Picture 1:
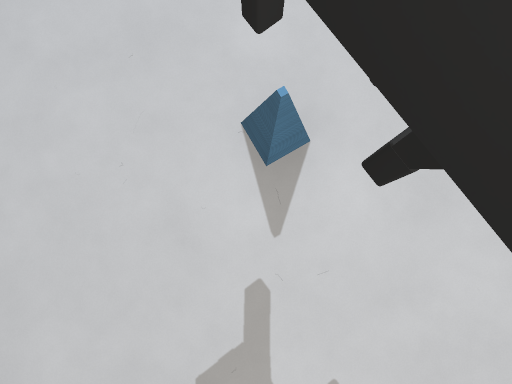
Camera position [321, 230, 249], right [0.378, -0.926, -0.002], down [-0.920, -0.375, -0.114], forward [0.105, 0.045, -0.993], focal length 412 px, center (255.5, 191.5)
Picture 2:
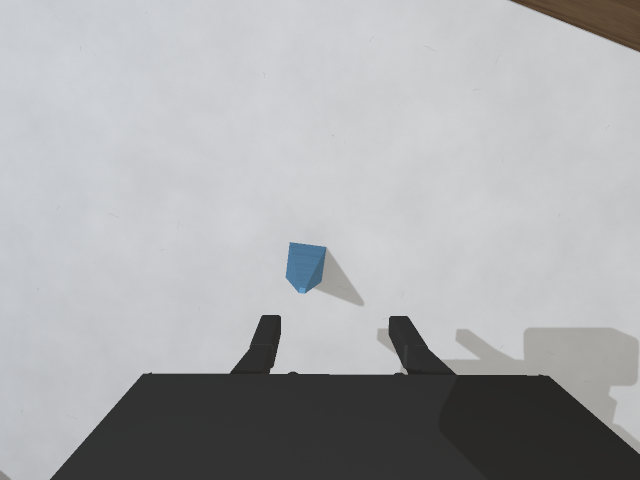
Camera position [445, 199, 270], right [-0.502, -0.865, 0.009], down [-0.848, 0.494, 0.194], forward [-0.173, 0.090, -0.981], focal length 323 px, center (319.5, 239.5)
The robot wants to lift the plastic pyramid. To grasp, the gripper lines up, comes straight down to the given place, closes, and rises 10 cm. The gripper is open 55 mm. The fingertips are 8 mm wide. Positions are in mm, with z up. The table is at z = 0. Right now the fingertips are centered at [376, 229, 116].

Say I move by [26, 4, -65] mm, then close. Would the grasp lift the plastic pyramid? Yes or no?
No

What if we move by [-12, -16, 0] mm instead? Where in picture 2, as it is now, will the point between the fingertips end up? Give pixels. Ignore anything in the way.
[374, 329]

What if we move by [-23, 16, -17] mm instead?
[329, 357]

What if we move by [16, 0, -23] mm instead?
[319, 285]

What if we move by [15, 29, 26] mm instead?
[264, 356]

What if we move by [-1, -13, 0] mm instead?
[358, 314]

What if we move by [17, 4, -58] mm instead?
[312, 269]

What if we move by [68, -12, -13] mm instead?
[288, 195]

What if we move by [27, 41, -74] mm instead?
[262, 277]
